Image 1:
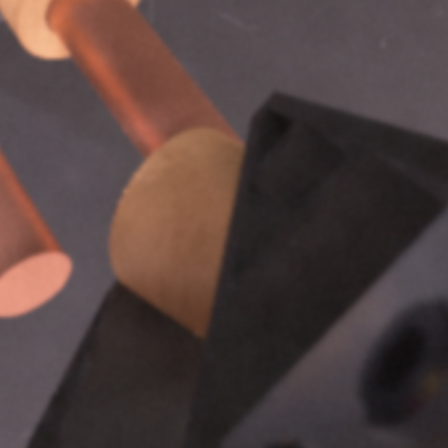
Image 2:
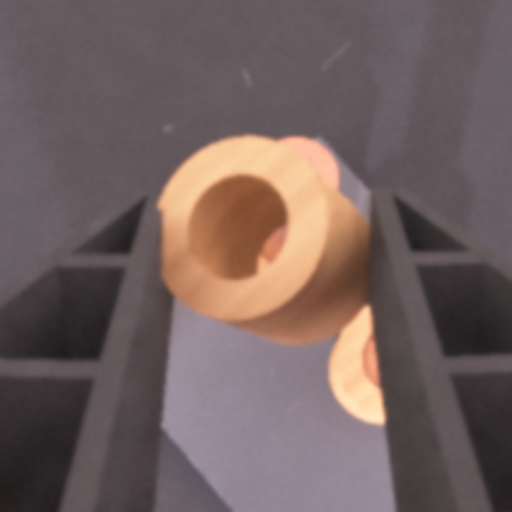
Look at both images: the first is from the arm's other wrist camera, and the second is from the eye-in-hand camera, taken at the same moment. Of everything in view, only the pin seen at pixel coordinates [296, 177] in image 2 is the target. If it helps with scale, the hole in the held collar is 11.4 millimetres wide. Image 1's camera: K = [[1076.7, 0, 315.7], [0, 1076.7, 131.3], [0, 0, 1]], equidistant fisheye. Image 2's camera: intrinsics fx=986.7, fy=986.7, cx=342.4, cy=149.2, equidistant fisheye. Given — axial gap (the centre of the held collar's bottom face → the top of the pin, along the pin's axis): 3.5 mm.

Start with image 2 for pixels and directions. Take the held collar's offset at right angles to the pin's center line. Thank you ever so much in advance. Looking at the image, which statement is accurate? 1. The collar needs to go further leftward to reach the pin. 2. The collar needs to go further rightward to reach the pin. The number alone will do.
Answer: 1

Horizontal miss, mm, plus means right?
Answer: 0.6 mm

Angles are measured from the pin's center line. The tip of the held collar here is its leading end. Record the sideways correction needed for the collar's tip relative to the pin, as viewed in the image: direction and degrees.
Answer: Left, 20°

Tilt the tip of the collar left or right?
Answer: Left

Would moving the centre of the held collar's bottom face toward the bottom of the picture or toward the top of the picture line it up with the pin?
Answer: up

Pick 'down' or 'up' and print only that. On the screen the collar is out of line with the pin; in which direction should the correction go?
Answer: up

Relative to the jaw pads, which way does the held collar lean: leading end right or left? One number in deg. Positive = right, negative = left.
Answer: 20
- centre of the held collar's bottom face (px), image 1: [173, 209]
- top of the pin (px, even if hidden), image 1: [223, 190]
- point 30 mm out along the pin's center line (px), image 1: [375, 385]
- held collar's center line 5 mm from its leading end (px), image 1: [206, 229]
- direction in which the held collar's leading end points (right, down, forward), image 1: [-0.78, -0.39, 0.49]
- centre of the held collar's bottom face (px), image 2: [301, 265]
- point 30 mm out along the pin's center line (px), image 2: [303, 93]
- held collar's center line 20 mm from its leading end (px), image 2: [238, 227]
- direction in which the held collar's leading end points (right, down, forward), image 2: [0.28, 0.31, 0.91]
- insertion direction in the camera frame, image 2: [-0.07, 0.30, 0.95]
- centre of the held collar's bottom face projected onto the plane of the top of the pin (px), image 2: [300, 271]
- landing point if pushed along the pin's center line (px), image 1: [157, 186]

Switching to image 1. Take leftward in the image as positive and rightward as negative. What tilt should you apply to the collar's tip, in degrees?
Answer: -19°

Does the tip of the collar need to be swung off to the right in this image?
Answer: Yes.

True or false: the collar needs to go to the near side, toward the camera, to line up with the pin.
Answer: False
